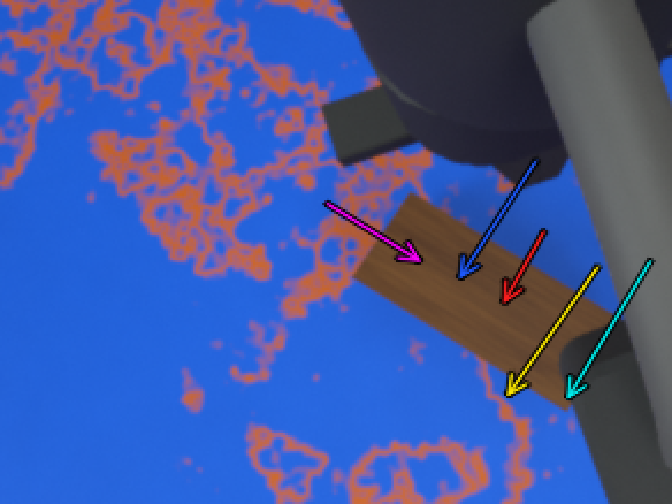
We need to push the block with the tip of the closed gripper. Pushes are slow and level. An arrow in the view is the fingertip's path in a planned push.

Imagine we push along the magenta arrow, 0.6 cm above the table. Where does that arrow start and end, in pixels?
From (327, 203) to (418, 260)

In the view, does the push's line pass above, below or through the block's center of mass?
Through it

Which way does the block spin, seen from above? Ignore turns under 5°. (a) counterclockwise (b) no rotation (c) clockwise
b
